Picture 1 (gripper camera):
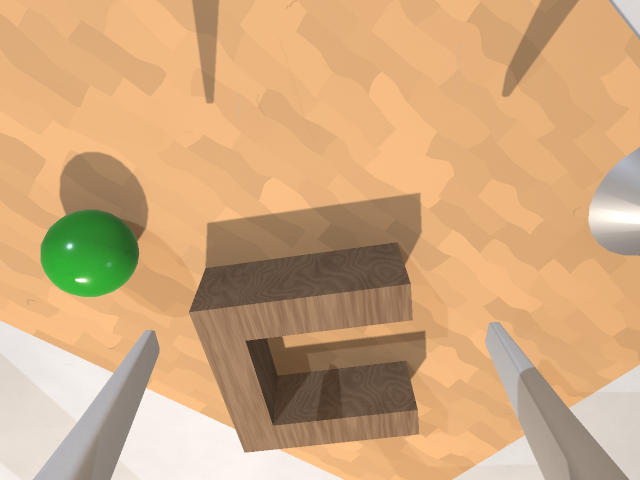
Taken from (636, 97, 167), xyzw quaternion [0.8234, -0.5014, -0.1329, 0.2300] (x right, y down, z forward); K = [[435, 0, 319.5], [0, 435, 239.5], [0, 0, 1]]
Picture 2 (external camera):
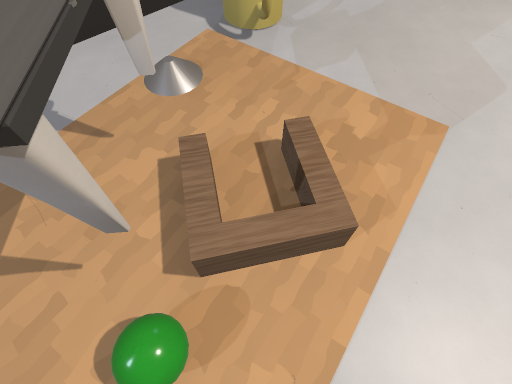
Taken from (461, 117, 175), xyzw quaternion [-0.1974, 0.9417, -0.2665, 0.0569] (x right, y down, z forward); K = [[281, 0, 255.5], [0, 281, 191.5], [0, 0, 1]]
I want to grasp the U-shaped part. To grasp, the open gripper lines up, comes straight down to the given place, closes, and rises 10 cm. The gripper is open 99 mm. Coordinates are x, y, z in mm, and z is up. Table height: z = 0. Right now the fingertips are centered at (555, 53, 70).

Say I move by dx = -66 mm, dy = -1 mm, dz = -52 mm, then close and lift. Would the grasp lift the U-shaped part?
Yes.
